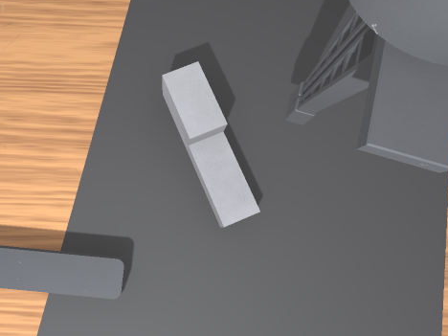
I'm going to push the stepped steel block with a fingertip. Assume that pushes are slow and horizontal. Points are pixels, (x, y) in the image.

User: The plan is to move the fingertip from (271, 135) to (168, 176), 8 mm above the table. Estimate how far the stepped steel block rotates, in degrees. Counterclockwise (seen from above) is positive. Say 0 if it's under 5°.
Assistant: -56
